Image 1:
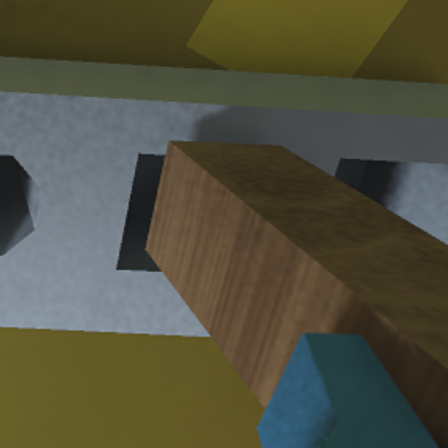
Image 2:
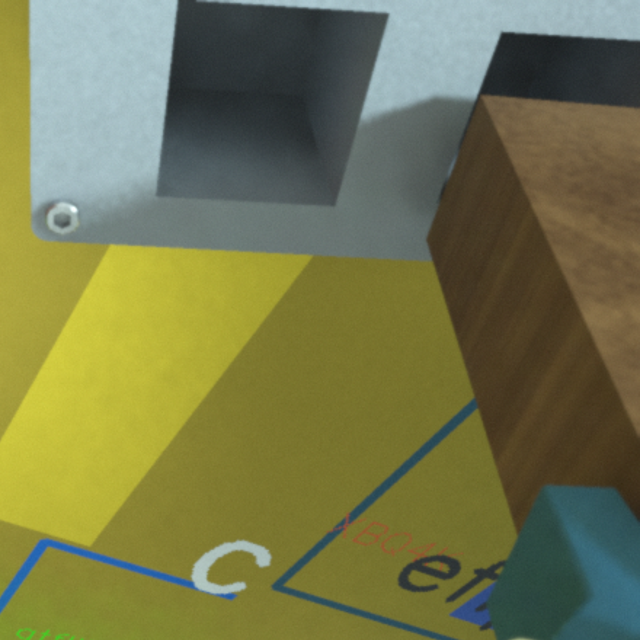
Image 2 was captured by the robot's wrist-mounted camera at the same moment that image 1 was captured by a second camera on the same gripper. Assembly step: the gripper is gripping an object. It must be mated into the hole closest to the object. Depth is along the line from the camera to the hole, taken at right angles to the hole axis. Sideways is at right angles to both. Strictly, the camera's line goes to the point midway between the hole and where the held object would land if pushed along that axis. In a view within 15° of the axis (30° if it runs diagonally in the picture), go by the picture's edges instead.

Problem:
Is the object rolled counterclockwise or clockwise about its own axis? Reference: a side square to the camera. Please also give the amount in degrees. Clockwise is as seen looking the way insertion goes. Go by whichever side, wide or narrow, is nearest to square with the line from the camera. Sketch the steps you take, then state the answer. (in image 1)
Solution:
Across its tip, its midline runs from x=197, y=251 to x=224, y=142
Square to the camera, that would run from x=169, y=240 to x=254, y=154
So it's rolled about 35° counterclockwise
Final answer: Counterclockwise, 35 deg
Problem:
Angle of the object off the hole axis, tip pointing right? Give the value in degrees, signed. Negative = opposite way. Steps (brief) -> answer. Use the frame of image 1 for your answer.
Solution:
Tip at x=210, y=199
50 mm back along its center line: x=322, y=299
If it were straight, that would be at x=306, y=297
The difference has a component of 16.4 px right
At about 6.05 px/mm, that's 16.4 / 6.05 = 2.7 mm
Its tail end leans asin(2.7 / 50) = 3° that way, so its tip points left
Final answer: -3
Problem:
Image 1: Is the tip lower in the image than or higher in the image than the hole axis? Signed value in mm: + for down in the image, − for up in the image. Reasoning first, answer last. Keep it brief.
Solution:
Tip at x=210, y=199, hole at x=186, y=217
Gap along the axis ≈ 4.5 mm
Pushed straight in, it lands at x=204, y=192
Its miss has a component of 25.1 px up in the image
Scale that way ≈ 4.26 px/mm
Offset = 25.1 / 4.26 = 5.9 mm
Final answer: -5.9
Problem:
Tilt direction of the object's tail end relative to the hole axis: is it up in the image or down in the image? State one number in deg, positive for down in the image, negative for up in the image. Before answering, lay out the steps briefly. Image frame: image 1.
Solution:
Tip at x=210, y=199
50 mm back along its center line: x=322, y=299
If it were straight, that would be at x=306, y=297
The difference has a component of 1.6 px down in the image
At about 5.69 px/mm, that's 1.6 / 5.69 = 0.3 mm
Its tail end leans asin(0.3 / 50) = 0° that way
Final answer: 0
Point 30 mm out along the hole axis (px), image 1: x=229, y=269
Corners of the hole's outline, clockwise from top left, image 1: x=138, y=153, x=262, y=160, x=230, y=275, x=116, y=269
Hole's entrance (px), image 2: x=551, y=129
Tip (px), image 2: x=527, y=178
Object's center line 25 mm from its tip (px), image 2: x=569, y=267
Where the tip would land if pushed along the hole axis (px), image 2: x=519, y=163
